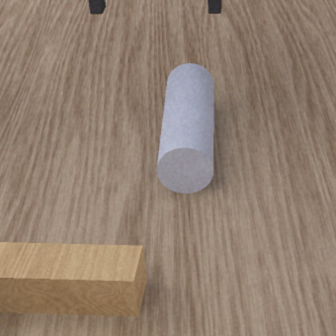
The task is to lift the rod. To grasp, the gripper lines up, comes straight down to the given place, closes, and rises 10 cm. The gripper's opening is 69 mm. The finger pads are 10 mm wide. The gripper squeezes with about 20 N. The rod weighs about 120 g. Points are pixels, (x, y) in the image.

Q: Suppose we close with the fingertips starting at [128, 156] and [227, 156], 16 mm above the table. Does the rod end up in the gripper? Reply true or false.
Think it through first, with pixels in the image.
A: Way in: clear.
The fingers overlap it by 22 mm from their tips.
Width at the pads: 37 mm
Once gripped, the pads press on it head-on.
Weight: about 120 g
Center of mass: [188, 123], 39 mm horizontally from the middle of where it's gripped
The pads can hold that.
Answer: true
